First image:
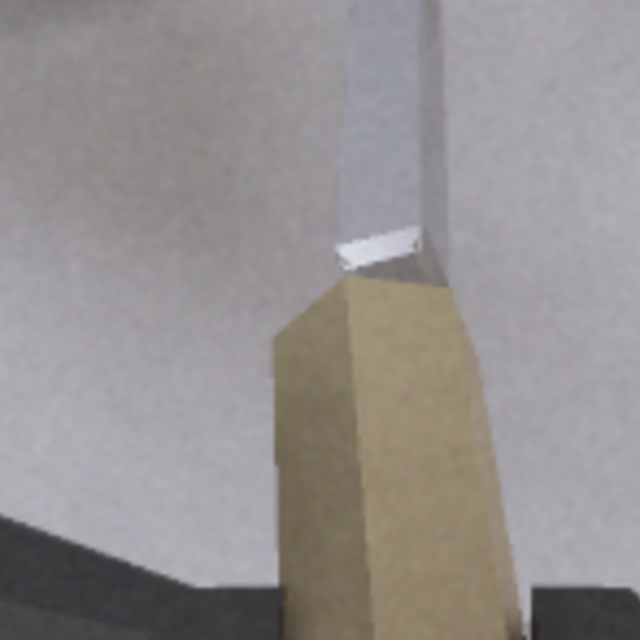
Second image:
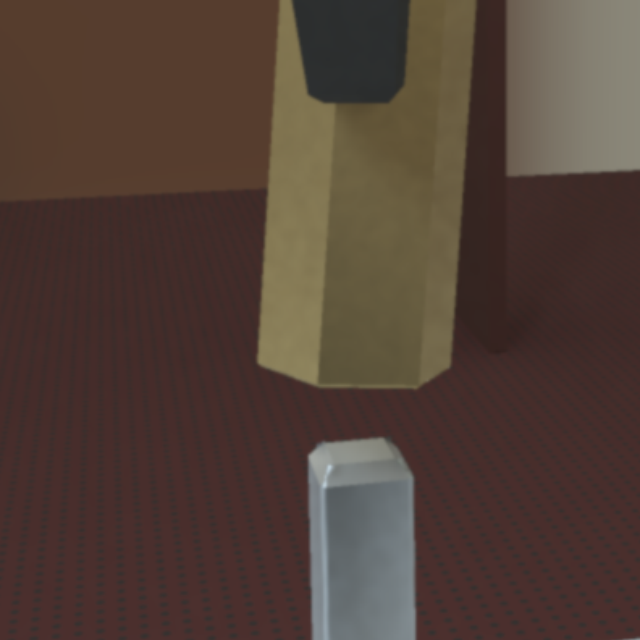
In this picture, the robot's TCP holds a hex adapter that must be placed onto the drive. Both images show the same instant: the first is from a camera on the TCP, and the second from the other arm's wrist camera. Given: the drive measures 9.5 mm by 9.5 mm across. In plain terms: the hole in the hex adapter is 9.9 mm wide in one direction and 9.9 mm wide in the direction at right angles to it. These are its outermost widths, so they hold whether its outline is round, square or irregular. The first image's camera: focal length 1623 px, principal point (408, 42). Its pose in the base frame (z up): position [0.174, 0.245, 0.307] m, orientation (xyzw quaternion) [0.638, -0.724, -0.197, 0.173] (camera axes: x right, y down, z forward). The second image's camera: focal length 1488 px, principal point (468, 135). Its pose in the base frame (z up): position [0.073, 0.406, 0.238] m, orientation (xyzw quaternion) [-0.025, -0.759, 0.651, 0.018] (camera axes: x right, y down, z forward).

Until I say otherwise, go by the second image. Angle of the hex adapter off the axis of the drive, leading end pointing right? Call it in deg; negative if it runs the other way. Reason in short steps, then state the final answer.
Leading end at (355, 367)
20 mm back along its center line: (368, 170)
If it were straight, that would be at (351, 172)
The difference has a component of 16.7 px right
At about 10.09 px/mm, that's 16.7 / 10.09 = 1.7 mm
Its rear end leans asin(1.7 / 20) = 5° that way, so its leading end points left
=> -5
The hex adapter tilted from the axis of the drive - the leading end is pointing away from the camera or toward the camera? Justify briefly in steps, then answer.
If it were straight, the hex adapter would be seen about 72° from end-on
It's seen about 77° from end-on
Its rear end leans 77 - 72 = 5° away from the camera, so its leading end points toward the camera
=> Toward
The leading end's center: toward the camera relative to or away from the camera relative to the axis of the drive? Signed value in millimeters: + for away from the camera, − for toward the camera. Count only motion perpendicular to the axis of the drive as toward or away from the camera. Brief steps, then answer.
The second image: leading end at (355, 367), drive at (359, 450)
The first image: leading end at (376, 347), drive at (393, 283)
Let g be the gap along the axis, d the offset away from the second image's camera, and s the offset to the right in the second image
s ≈ -0.3 mm
In the second image it looks 8.3 mm out along the axis: 0.94 g + 0.35 d = 8.3
In the first image it looks -1.4 mm across the axis (right is positive): 0.99 d + 0.16 s = -1.4
Solving: g = 9.3 mm, d = -1.4 mm
=> -1.4
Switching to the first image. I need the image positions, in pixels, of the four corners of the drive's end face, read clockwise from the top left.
(342, 263), (419, 243), (443, 304), (367, 323)
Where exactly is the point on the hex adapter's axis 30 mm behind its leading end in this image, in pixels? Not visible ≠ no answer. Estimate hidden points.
(404, 627)
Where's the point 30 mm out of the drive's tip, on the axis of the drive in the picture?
(390, 518)
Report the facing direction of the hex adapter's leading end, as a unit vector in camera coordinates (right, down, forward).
[-0.09, -0.56, 0.82]
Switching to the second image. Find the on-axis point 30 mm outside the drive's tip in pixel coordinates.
(354, 163)
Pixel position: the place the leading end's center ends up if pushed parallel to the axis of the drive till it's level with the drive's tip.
(356, 455)
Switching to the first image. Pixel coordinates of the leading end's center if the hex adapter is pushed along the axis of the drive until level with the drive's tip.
(378, 283)
